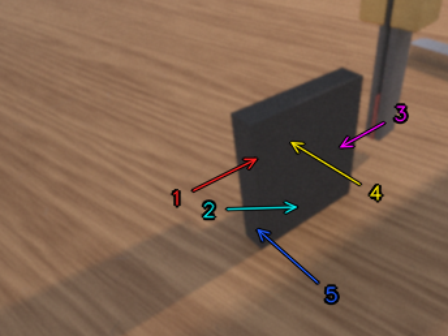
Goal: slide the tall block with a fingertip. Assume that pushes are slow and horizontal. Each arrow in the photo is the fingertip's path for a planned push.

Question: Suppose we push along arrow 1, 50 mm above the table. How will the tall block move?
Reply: It slides along with almost no turn.
